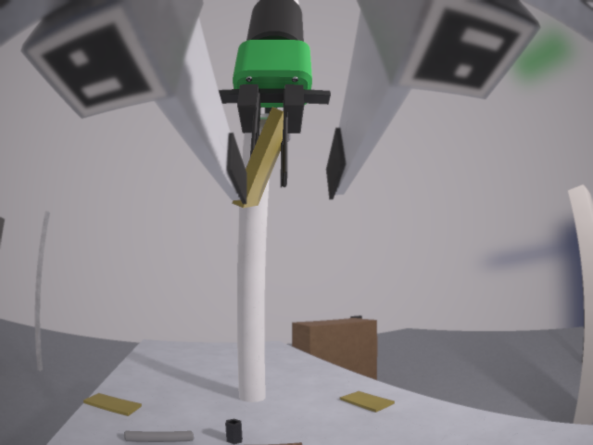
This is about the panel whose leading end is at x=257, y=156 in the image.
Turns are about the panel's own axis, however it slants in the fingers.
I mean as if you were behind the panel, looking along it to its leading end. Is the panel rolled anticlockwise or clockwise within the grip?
anticlockwise
